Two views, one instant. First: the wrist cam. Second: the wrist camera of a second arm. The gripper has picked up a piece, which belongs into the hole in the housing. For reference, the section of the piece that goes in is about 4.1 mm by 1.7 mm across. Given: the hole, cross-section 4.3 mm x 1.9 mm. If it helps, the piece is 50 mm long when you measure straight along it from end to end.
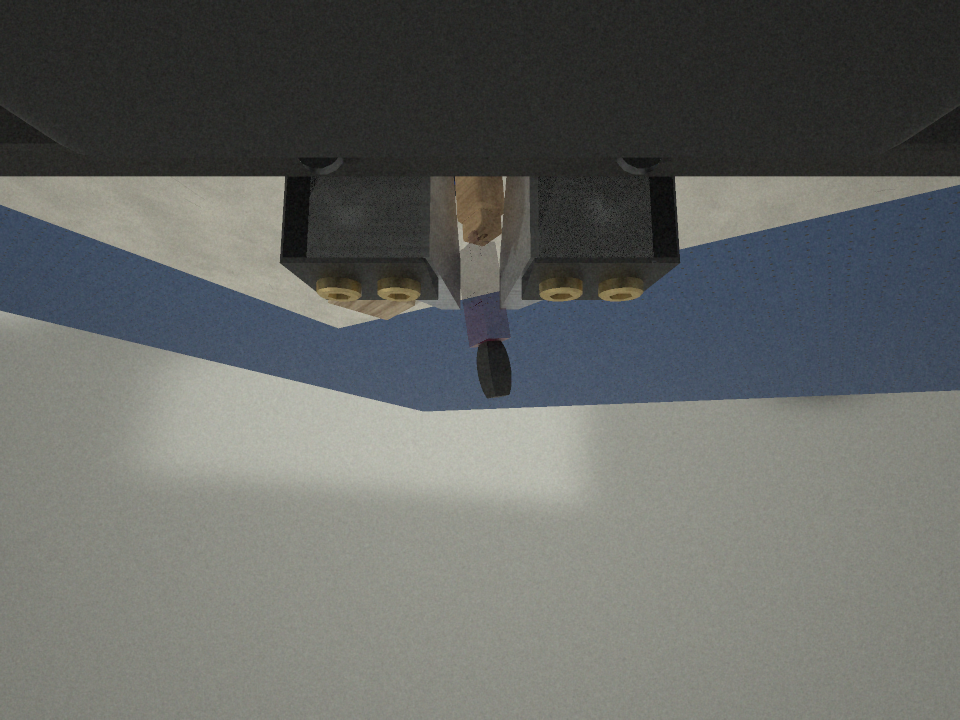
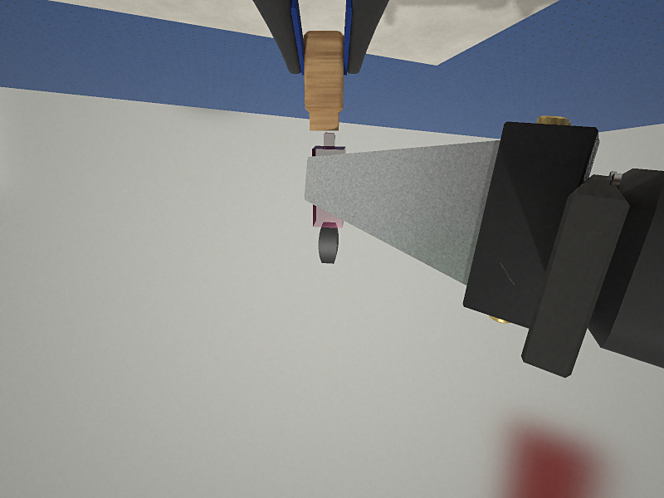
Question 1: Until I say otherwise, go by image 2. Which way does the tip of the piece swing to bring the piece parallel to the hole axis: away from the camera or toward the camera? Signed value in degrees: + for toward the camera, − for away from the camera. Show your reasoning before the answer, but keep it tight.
Tip at (329, 132)
30 mm back along its center line: (328, 214)
If it were straight, that would be at (329, 216)
The difference has a component of 1.9 px away from the camera
At about 0.54 px/mm, that's 1.9 / 0.54 = 3.5 mm
Its tail end leans asin(3.5 / 30) = 7° that way, so its tip points toward the camera
Answer: -7
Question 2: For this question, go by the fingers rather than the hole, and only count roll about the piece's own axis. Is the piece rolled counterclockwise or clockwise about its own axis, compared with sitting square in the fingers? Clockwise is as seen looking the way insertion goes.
clockwise
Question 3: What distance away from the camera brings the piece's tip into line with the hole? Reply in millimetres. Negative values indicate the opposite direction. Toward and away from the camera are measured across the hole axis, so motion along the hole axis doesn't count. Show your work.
Image 2: tip at (329, 132), hole at (324, 130)
Image 1: tip at (472, 232), hole at (482, 236)
Let g be the gap along the axis, d the offset away from image 2's camera, and s the offset to the right in image 2
s ≈ 1.8 mm
In image 2 it looks 0.8 mm out along the axis: 1.0 g + 0.01 d = 0.8
In image 1 it looks -2.9 mm across the axis (right is positive): 0.78 d + 0.62 s = -2.9
Solving: g = 0.9 mm, d = -5.1 mm
Answer: +5.1
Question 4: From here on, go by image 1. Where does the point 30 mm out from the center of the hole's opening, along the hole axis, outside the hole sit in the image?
(488, 329)
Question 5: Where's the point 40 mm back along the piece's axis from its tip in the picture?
(492, 363)
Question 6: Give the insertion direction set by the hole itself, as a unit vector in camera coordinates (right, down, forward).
[-0.06, -0.97, 0.22]
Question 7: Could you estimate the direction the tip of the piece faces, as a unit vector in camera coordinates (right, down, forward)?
[-0.15, -0.98, 0.14]
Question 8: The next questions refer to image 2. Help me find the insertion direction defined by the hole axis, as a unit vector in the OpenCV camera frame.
[0.00, -0.95, -0.30]
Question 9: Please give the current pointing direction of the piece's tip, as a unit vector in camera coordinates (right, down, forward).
[0.01, -0.91, -0.41]
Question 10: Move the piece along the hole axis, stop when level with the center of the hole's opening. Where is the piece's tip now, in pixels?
(329, 130)
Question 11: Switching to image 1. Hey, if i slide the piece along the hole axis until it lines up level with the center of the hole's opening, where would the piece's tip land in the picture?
(472, 230)
